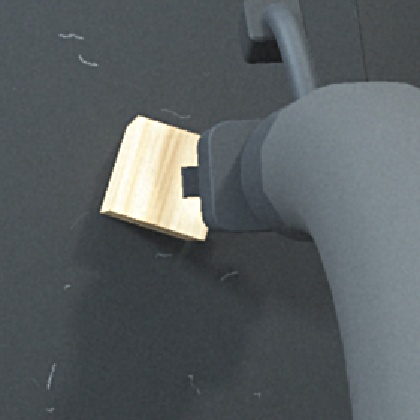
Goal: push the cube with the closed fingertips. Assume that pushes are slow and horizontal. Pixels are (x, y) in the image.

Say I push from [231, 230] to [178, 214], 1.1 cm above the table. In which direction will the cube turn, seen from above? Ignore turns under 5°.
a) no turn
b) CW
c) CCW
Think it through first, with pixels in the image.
In the image, it goes mostly left.
The center of mass is at [163, 180]. Projected to the push's height, it's at [159, 182].
The push's line passes below the center of mass.
Pushing left, below the center of mass, turns it clockwise.
Answer: b
